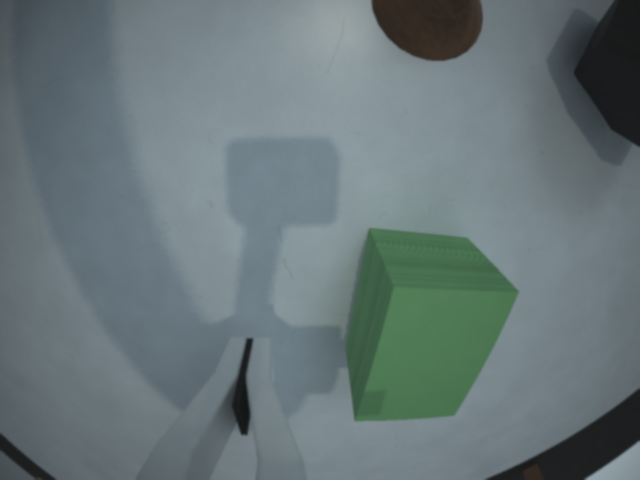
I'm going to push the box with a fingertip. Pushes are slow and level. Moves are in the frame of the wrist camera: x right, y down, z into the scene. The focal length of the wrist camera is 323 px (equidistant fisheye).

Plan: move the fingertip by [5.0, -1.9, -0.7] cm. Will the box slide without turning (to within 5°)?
No.
